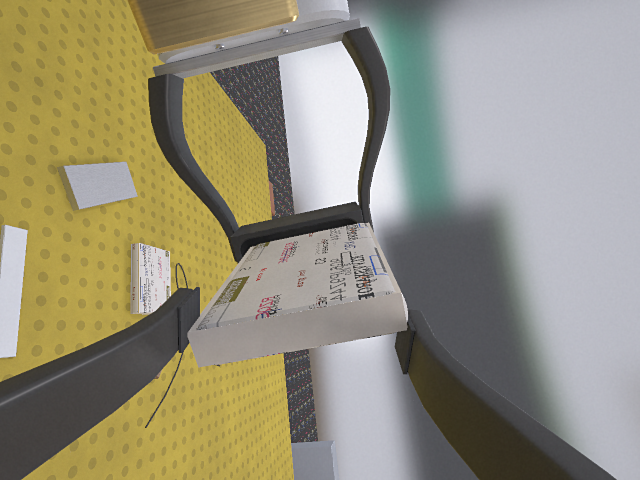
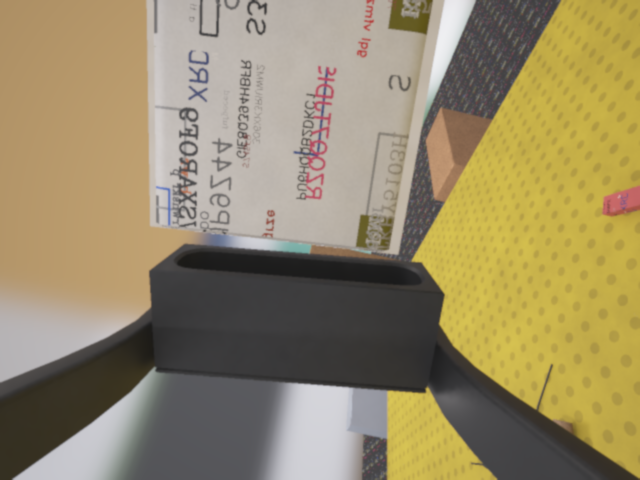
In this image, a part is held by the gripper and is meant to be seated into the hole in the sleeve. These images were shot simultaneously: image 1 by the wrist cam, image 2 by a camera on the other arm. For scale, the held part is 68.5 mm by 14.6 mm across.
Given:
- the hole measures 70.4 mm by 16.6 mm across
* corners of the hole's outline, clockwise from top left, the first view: x=237, y=241, x=356, y=216, x=361, y=244, x=245, y=268
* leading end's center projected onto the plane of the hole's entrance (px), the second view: x=274, y=262
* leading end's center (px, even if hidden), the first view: x=312, y=245

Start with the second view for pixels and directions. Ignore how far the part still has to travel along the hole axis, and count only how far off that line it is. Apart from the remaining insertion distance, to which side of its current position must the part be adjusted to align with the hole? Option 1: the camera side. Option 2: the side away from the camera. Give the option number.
1

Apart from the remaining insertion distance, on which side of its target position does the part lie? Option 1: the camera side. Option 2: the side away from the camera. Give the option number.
2
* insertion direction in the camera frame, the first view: [-0.01, -0.25, 0.97]
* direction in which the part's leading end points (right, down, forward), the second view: [-0.11, 0.95, 0.27]
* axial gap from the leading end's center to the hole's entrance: 8.6 mm

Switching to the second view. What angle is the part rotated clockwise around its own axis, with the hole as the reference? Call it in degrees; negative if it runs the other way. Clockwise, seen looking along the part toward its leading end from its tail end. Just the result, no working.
0
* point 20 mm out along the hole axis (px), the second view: x=304, y=197
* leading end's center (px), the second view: x=276, y=234
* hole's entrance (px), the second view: x=300, y=265
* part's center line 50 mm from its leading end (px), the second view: x=292, y=41

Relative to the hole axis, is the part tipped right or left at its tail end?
right

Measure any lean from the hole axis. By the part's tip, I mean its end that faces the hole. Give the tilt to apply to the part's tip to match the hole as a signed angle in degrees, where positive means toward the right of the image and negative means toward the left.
+2°
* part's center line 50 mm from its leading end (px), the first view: x=306, y=278

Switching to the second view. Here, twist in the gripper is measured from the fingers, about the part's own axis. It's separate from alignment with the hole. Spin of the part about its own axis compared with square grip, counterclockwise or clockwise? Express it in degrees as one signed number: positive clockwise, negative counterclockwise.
-18
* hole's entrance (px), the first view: x=299, y=243
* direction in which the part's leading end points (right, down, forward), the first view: [0.03, -0.27, 0.96]
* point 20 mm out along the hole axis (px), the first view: x=297, y=252
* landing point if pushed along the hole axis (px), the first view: x=312, y=241
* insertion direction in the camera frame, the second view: [-0.08, 0.96, 0.28]

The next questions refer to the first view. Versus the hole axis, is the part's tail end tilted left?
yes

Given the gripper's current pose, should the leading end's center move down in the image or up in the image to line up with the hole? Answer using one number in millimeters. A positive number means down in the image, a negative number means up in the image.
0.9

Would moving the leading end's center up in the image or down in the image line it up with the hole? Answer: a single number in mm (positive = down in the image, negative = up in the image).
0.9
